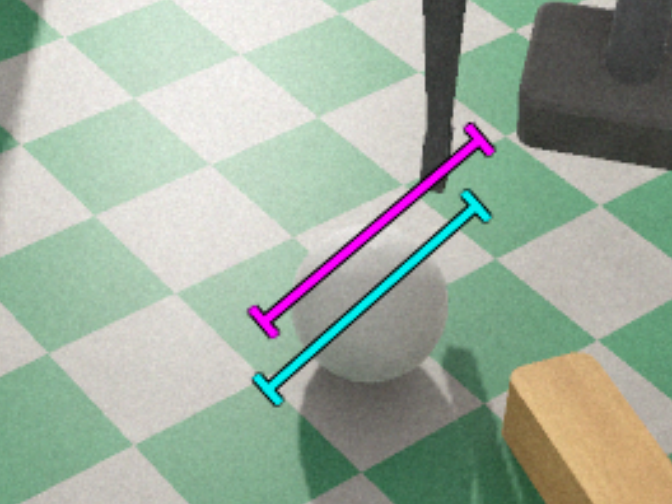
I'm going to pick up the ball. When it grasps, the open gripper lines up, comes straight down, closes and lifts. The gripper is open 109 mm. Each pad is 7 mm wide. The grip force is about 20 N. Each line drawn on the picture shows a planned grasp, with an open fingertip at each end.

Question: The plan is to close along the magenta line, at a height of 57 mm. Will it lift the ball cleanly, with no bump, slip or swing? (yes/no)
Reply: no
